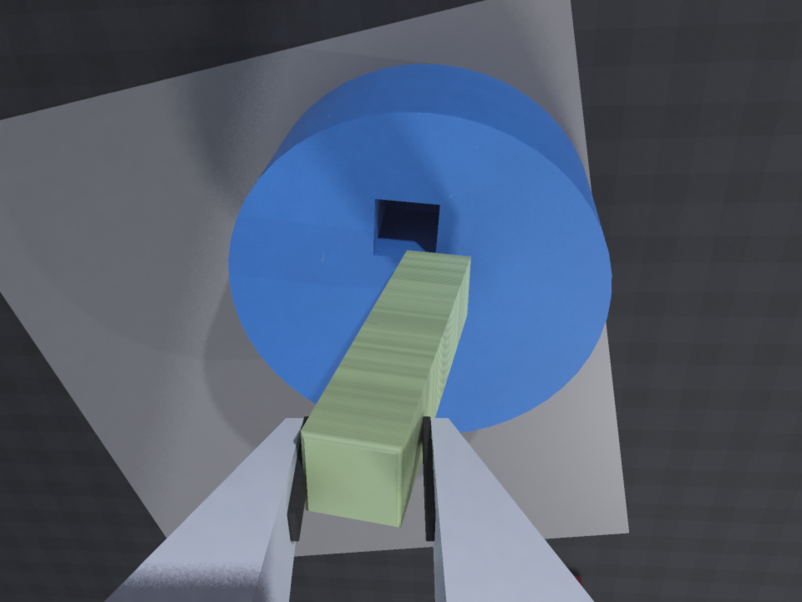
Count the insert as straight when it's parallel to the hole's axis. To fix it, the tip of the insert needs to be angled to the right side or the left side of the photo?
It needs to be angled to the left side.
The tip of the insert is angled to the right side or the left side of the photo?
It is angled to the right side.
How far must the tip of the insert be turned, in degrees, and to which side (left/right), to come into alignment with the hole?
8 degrees, left
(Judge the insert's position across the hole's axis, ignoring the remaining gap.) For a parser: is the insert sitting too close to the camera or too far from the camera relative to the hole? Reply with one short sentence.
It is too far from the camera.
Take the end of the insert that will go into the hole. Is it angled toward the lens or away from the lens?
Away from the lens
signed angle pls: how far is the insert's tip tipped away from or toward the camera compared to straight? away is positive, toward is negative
+7°
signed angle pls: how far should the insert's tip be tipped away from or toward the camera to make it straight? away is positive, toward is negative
-7°
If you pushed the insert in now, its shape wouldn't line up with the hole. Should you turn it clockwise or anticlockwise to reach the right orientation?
Turn it clockwise.
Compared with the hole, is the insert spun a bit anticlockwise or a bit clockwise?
anticlockwise
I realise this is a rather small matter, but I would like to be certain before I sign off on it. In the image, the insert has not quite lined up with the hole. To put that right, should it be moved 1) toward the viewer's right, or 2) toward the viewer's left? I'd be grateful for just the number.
2
